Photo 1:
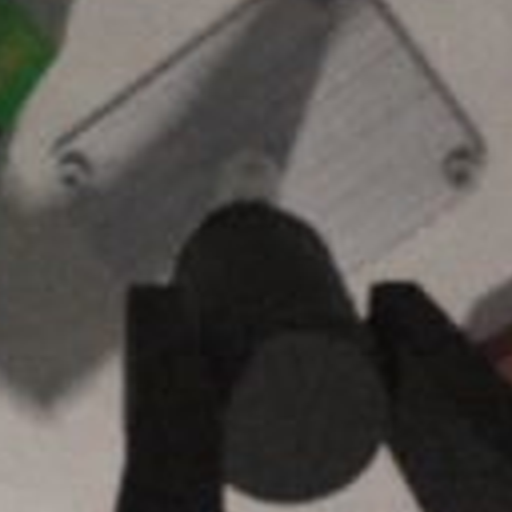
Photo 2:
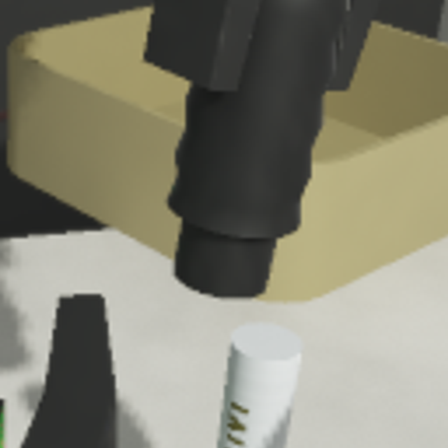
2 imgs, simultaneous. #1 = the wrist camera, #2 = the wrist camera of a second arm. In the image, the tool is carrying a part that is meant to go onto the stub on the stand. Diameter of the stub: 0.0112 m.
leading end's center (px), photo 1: (244, 254)
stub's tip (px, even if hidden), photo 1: (242, 312)
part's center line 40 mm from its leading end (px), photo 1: (283, 384)
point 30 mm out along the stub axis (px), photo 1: (235, 409)
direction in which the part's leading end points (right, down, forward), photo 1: [0.07, -0.34, 0.94]
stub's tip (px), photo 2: (266, 341)
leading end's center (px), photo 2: (219, 279)
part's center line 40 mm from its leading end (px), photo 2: (269, 33)
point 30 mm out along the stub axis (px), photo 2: (292, 166)
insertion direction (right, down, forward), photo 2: [-0.04, 0.87, 0.48]
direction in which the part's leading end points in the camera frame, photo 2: [-0.13, 0.91, 0.40]
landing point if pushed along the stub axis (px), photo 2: (215, 313)
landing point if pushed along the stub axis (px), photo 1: (245, 238)
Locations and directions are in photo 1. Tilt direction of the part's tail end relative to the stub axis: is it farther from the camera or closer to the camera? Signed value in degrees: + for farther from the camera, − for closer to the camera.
-1
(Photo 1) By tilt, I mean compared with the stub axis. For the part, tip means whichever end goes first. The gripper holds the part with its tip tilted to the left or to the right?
The tip is tilted to the left.
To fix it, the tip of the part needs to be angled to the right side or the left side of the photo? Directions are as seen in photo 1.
It needs to be angled to the right side.
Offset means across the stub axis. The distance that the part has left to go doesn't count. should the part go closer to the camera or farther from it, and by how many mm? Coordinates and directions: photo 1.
farther from the camera, 10.9 mm
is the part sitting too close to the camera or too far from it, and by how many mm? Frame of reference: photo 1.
too close to the camera, 10.9 mm
